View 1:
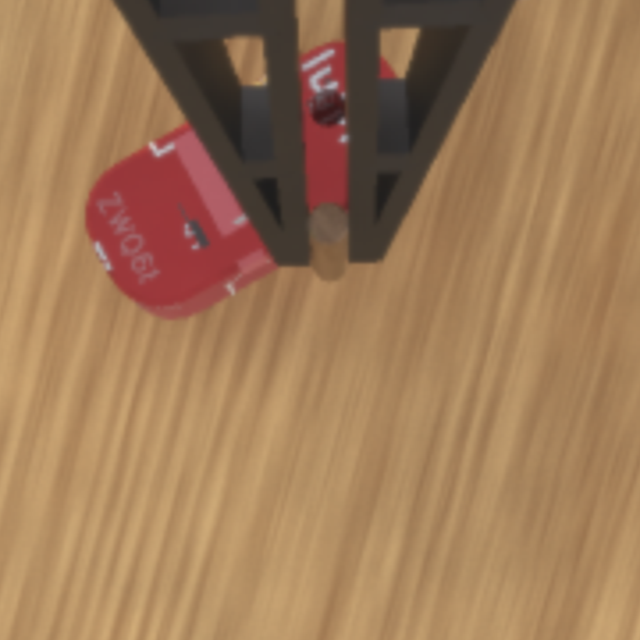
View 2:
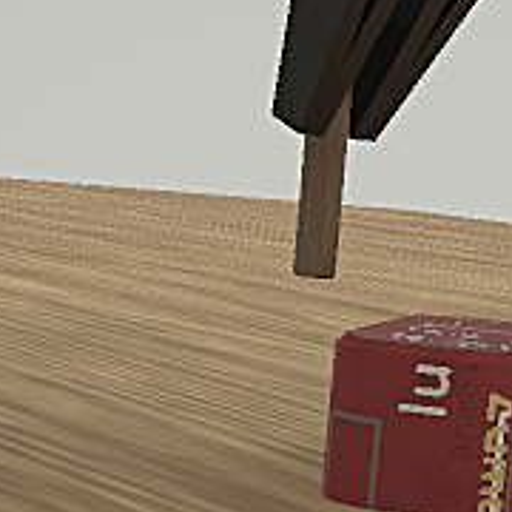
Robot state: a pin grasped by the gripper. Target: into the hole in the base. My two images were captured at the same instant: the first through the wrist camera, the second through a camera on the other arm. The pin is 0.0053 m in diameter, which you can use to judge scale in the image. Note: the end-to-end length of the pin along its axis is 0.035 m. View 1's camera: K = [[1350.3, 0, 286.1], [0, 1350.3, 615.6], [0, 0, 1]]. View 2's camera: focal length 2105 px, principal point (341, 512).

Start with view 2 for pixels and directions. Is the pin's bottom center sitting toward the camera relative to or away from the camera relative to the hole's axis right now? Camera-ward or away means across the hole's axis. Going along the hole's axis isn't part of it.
Away
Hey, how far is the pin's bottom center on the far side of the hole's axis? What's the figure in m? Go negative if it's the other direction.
0.016
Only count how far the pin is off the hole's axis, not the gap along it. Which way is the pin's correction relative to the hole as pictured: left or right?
Right
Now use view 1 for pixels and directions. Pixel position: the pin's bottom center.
(330, 264)
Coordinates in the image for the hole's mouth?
(328, 107)
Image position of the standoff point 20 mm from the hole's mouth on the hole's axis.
(327, 69)
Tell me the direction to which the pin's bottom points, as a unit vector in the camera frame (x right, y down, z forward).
[0.04, -0.11, 0.99]
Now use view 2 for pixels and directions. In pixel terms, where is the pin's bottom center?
(313, 276)
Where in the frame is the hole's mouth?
(465, 342)
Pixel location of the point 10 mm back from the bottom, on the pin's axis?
(321, 195)
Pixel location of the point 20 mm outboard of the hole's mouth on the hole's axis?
(482, 168)
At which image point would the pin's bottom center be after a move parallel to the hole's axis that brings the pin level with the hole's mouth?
(310, 317)
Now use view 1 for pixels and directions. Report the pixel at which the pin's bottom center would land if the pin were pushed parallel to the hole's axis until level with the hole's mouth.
(330, 269)
